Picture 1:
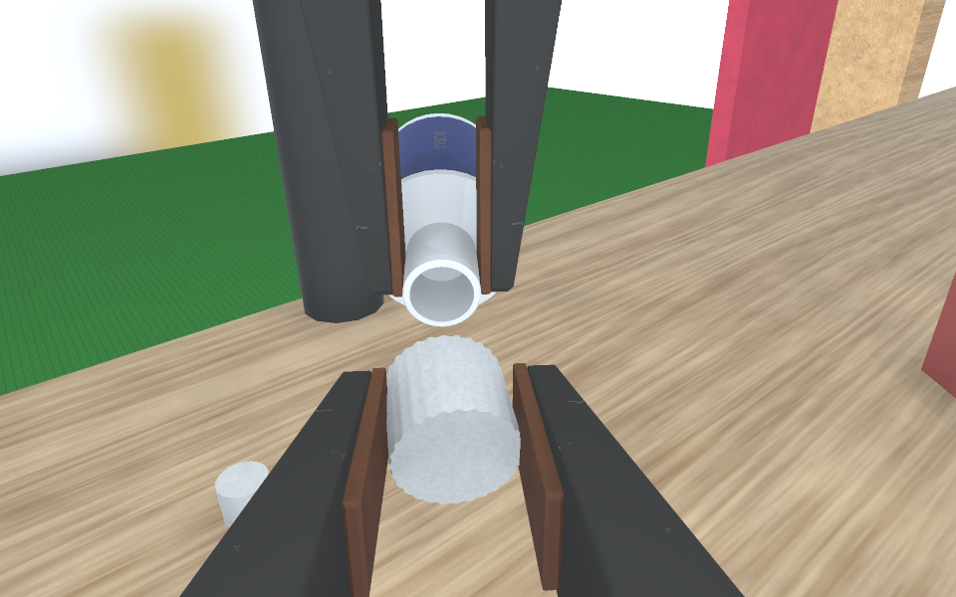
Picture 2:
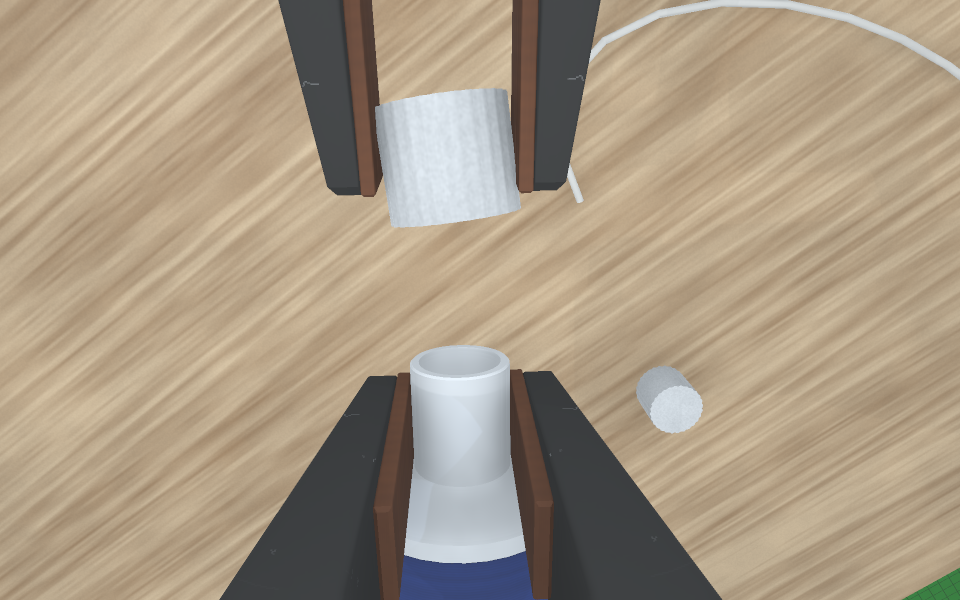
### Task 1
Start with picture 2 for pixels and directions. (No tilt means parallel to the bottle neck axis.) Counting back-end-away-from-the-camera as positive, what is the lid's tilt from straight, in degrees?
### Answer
1.9 degrees

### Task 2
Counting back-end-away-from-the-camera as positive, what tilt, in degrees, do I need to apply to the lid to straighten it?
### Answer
-1.9 degrees

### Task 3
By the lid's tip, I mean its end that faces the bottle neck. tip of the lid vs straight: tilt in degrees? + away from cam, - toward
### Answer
-1.9°

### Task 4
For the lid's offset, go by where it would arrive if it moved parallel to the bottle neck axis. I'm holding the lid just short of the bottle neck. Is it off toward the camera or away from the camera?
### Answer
It's off away from the camera.

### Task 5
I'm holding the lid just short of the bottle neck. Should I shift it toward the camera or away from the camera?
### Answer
I should shift it toward the camera.

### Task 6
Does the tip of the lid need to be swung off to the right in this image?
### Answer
No.

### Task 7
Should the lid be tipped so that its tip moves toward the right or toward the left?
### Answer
Its tip should move toward the left.

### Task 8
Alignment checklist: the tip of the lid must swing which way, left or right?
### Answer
left
